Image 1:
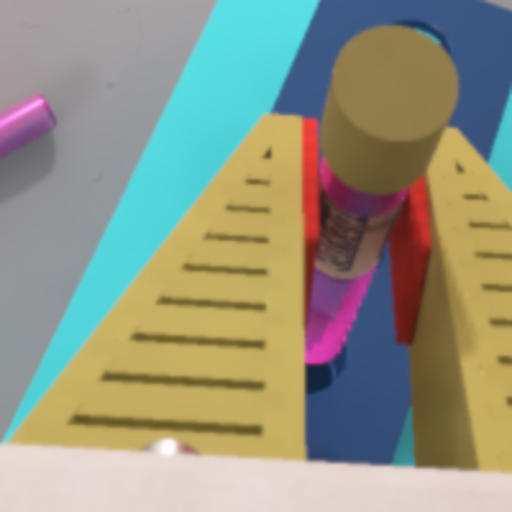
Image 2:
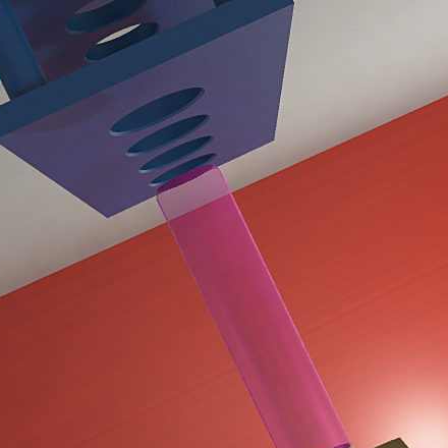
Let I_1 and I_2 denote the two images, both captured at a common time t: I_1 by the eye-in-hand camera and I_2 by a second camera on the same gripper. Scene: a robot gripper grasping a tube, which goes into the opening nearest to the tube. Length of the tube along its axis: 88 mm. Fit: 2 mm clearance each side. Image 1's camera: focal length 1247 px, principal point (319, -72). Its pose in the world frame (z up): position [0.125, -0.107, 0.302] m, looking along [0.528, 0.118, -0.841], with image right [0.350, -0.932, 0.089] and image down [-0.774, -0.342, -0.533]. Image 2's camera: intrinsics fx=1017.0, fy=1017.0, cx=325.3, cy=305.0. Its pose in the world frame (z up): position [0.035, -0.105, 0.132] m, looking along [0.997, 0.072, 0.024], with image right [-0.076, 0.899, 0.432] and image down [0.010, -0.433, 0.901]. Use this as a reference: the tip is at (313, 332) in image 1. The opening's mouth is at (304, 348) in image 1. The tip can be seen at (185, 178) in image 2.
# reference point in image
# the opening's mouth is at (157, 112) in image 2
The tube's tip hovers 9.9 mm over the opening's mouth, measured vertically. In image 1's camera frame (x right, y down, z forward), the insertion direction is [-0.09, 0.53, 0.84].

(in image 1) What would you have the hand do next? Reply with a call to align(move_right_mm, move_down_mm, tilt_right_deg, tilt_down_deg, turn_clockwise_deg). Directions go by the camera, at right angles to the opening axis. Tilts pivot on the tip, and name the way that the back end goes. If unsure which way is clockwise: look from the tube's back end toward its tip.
align(-0.5, 0.0, 0, 0, 0)
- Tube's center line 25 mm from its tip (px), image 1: (329, 283)
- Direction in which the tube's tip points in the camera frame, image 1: [-0.09, 0.53, 0.84]
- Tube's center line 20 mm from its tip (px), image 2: (247, 308)
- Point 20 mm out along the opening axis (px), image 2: (220, 242)
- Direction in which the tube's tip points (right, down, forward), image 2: [-0.43, -0.90, -0.03]
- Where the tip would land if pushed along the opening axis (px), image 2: (154, 113)
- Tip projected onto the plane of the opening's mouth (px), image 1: (308, 348)
